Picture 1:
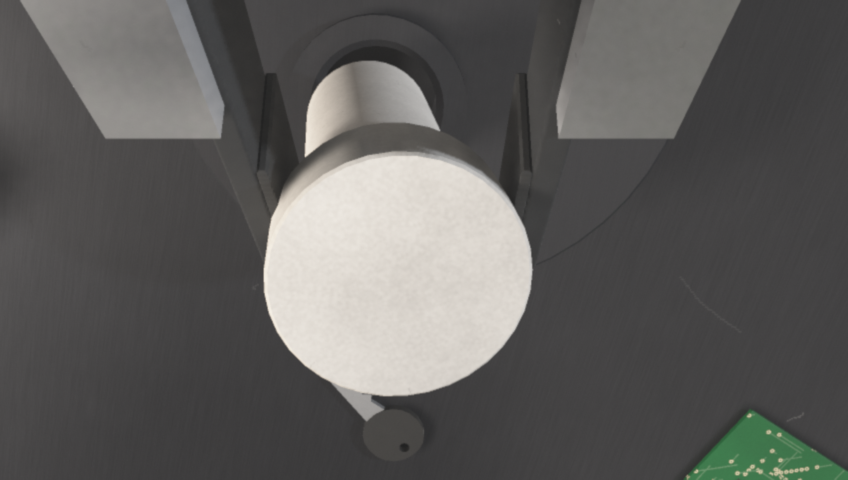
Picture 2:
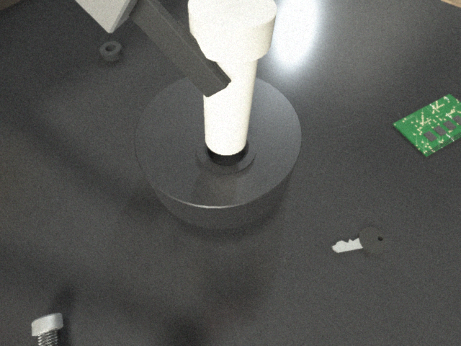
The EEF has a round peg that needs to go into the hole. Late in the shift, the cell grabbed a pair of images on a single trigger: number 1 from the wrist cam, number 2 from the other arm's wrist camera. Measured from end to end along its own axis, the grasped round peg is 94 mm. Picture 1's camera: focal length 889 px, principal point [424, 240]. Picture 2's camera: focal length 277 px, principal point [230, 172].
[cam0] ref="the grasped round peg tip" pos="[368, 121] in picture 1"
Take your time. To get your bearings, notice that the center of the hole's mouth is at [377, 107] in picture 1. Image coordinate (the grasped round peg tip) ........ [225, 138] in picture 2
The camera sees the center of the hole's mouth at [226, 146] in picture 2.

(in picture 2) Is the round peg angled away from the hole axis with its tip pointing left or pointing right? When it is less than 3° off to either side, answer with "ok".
Left
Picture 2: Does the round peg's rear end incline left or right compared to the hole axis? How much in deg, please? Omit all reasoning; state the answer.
4° right
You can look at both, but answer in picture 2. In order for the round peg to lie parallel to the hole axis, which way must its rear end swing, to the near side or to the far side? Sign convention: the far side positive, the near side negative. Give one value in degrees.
-5
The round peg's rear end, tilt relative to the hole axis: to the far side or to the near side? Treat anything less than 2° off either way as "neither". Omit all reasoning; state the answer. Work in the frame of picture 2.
Far side
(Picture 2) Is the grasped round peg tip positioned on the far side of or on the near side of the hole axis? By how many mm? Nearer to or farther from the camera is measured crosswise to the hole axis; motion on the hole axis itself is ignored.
1.7 mm to the near side
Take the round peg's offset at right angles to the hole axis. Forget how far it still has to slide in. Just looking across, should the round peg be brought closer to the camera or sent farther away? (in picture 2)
farther away
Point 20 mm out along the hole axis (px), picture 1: [373, 125]
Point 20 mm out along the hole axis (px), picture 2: [225, 131]
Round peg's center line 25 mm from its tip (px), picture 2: [227, 114]
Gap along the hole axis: 13.2 mm
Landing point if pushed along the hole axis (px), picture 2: [226, 148]
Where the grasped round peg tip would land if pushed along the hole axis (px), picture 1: [371, 109]
